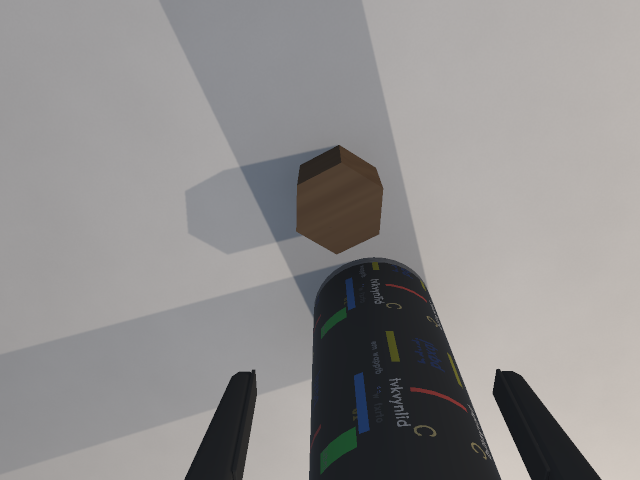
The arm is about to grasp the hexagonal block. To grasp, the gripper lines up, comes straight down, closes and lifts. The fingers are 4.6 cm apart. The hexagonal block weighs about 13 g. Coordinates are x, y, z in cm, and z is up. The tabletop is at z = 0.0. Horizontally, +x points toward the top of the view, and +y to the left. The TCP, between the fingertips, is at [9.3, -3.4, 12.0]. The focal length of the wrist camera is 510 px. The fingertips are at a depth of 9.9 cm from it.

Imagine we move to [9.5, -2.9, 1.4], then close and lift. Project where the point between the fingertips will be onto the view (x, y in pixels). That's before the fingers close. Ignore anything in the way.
[337, 193]

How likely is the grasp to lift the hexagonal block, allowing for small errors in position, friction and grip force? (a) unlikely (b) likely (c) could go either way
b
